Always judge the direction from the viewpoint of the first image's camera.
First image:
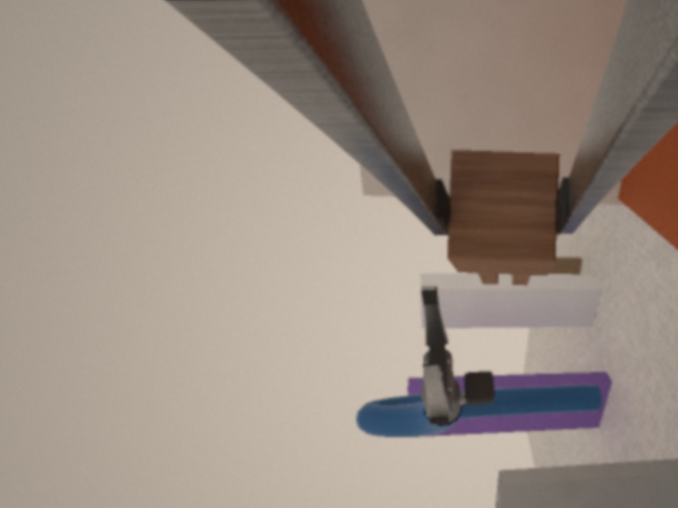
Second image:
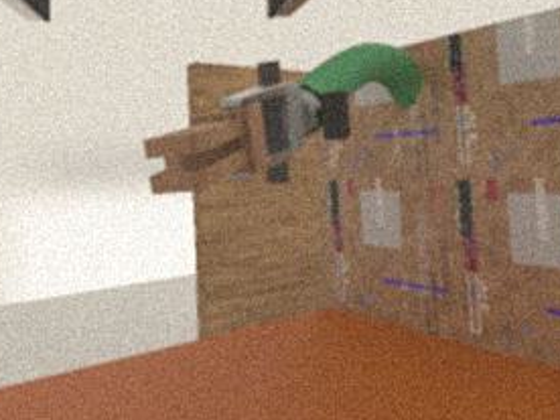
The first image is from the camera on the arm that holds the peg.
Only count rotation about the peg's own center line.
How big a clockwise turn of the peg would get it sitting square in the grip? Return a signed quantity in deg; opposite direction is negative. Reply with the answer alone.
-3

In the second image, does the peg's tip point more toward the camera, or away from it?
Toward

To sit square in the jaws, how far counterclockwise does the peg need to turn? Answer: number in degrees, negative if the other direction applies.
+3
